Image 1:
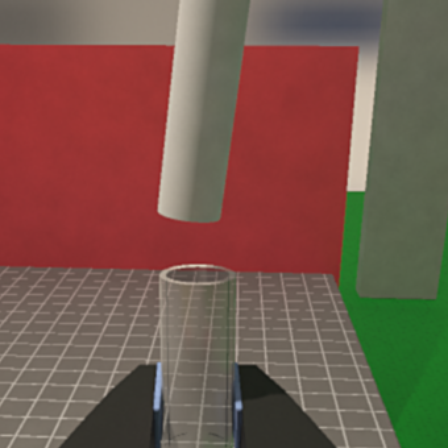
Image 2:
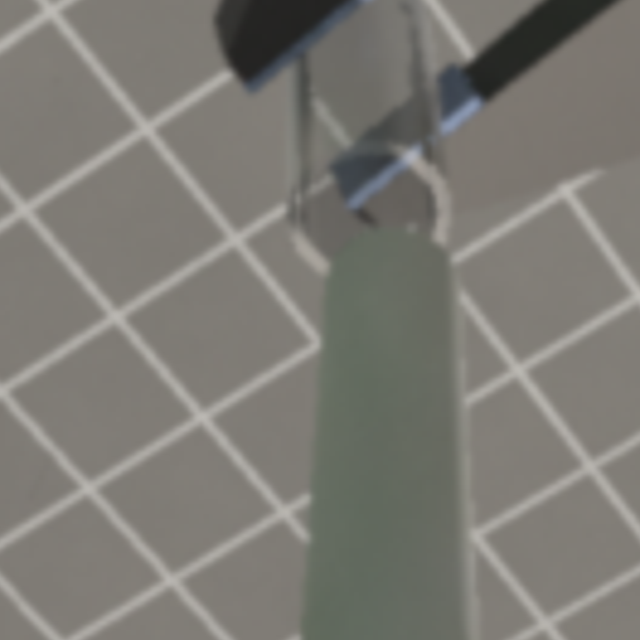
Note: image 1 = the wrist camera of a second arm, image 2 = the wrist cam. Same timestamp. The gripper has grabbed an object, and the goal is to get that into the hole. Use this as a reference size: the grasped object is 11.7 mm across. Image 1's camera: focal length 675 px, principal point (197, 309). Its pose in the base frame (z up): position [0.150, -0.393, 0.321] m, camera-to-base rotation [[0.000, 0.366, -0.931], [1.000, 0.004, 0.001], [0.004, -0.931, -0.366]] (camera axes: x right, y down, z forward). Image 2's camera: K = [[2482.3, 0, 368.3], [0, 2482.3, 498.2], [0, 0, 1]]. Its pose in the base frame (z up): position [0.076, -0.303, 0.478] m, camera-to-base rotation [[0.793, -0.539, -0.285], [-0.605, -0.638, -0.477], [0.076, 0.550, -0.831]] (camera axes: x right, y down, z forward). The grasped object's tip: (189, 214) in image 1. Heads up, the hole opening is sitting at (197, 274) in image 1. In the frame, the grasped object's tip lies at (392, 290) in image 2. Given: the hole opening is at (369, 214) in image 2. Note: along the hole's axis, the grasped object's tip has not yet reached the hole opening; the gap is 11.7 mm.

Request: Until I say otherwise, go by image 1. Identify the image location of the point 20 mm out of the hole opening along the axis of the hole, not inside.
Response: (197, 168)
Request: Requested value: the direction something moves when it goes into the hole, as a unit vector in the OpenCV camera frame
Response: [0.00, 0.95, 0.31]
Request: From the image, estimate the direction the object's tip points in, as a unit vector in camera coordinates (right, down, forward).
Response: [-0.12, 0.93, 0.35]
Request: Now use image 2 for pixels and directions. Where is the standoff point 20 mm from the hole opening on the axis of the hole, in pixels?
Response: (377, 333)
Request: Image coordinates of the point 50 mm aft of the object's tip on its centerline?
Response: (389, 589)
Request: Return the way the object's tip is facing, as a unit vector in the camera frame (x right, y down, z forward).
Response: [0.01, -0.48, 0.88]
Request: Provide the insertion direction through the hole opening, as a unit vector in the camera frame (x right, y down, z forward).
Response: [-0.03, -0.58, 0.81]
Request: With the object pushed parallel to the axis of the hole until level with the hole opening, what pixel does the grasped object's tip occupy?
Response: (387, 222)
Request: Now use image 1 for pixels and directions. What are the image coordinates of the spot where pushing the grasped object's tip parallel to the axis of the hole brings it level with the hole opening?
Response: (189, 275)
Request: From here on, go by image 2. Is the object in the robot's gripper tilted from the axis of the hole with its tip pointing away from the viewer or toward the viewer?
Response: Away
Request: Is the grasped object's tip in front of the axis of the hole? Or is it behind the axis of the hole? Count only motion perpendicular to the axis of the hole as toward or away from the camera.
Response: Behind
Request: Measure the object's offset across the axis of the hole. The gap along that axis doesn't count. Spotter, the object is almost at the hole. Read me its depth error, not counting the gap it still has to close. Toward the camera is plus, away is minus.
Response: -0.9 mm
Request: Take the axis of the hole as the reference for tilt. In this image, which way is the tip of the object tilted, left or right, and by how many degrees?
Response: Right, 2 degrees
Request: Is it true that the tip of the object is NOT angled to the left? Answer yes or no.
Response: yes
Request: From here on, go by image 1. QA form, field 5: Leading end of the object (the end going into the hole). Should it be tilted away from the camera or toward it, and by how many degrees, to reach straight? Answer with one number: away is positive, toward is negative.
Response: -2°
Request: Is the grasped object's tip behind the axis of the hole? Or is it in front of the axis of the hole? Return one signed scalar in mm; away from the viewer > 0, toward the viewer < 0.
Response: -0.8
